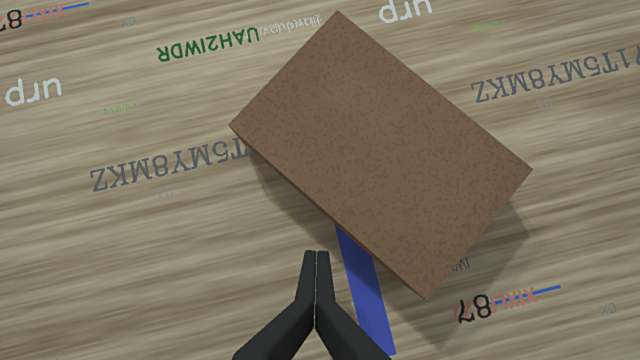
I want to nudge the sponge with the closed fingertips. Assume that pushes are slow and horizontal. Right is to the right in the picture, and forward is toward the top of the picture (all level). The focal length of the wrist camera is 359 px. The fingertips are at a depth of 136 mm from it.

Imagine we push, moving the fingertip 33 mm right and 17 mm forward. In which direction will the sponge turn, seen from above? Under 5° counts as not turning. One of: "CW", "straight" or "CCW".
CCW

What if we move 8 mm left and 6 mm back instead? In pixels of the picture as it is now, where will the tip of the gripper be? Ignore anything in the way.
(294, 282)
